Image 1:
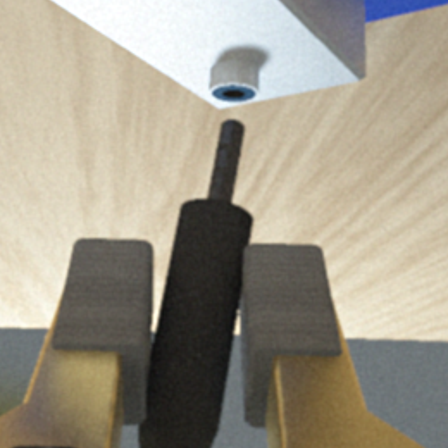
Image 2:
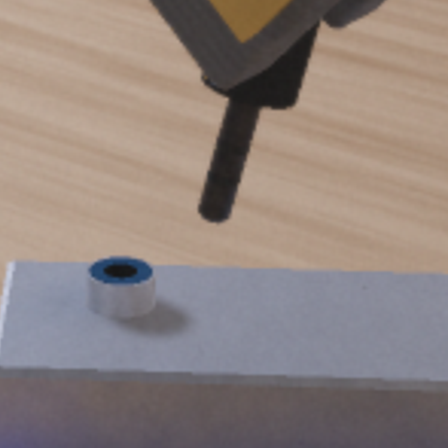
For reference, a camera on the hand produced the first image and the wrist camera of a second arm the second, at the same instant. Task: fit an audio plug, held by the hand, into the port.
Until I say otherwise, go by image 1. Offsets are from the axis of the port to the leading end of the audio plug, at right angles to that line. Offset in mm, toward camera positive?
10.9 mm

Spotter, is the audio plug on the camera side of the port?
Yes

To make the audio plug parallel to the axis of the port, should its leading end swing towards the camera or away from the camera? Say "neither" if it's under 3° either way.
towards

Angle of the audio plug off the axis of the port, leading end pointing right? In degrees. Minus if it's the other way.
8
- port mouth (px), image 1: (233, 93)
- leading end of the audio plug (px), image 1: (233, 123)
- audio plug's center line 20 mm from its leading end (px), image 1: (209, 256)
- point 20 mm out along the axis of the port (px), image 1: (231, 220)
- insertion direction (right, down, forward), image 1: [0.02, -0.97, 0.23]
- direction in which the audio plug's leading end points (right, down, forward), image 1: [0.16, -0.91, 0.39]
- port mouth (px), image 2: (120, 271)
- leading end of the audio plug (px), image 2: (212, 218)
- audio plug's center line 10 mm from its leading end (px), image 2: (238, 127)
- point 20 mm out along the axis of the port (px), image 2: (125, 93)
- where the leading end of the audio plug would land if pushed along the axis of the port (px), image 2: (208, 296)
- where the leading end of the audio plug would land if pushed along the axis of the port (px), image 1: (234, 63)

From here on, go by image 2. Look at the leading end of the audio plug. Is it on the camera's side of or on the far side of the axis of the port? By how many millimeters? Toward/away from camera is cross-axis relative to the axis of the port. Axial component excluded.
5.5 mm to the camera's side

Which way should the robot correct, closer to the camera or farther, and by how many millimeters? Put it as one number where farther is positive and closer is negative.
+5.5 mm

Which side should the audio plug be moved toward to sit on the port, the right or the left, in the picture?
left

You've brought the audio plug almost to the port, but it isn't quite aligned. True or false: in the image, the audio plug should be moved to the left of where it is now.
True
